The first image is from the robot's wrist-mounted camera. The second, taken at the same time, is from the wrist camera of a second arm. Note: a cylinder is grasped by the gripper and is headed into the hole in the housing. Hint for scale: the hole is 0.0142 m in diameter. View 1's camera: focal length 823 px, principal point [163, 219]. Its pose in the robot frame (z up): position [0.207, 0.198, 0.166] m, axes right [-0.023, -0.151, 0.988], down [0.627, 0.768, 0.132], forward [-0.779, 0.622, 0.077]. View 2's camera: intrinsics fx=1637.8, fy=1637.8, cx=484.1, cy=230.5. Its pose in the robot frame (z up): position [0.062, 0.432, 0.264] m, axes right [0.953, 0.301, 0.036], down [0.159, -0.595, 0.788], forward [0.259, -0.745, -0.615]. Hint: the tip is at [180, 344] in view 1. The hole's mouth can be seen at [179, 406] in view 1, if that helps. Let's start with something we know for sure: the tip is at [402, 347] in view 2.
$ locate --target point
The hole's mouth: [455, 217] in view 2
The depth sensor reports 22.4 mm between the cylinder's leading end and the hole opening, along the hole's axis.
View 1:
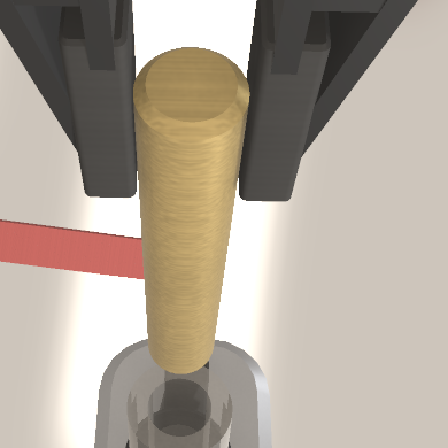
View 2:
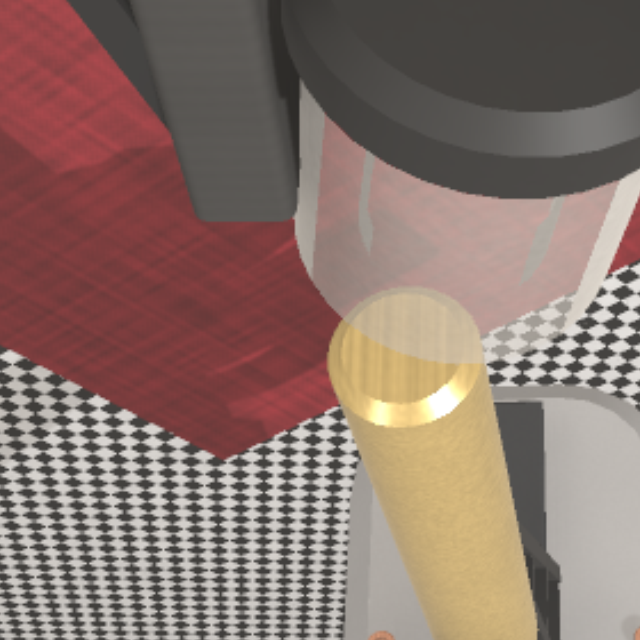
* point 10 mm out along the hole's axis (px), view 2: [441, 281]
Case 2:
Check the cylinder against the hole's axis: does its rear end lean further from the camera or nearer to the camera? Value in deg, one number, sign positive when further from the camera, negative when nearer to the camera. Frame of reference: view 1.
-12
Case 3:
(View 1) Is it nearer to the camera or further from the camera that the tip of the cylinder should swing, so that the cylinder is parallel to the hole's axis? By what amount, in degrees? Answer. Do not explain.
nearer, 12°
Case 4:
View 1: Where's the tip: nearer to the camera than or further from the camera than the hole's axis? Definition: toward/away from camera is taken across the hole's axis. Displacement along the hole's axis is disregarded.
further
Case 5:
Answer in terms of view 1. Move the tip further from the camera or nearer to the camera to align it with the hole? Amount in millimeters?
nearer, 1.9 mm
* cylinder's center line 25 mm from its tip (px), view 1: [182, 295]
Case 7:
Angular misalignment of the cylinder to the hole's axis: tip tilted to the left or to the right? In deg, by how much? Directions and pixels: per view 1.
0°
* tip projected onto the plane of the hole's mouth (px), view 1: [179, 398]
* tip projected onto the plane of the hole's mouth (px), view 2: [429, 215]
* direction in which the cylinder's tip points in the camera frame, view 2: [-0.09, -0.50, -0.86]
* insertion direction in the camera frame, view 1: [0.00, 0.66, 0.76]
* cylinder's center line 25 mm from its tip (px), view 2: [435, 459]
